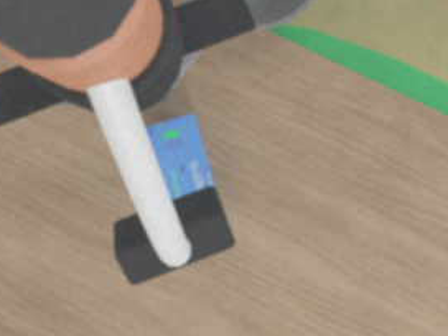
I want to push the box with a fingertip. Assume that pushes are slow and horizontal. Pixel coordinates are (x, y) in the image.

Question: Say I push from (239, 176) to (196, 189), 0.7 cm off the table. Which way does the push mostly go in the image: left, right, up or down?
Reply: left

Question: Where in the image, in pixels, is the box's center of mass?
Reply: (182, 167)

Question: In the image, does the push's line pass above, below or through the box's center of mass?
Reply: Below it

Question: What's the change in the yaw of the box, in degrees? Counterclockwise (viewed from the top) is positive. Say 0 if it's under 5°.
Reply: -30
